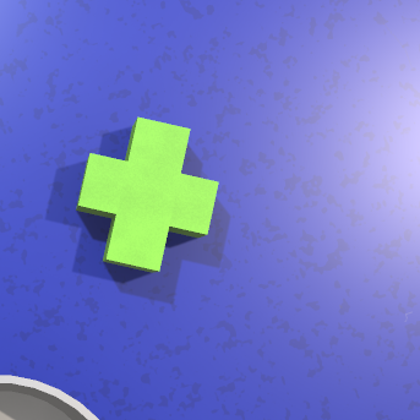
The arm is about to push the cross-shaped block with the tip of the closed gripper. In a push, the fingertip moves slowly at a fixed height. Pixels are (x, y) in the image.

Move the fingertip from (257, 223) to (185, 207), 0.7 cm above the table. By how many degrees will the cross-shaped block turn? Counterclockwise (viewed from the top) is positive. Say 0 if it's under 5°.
0
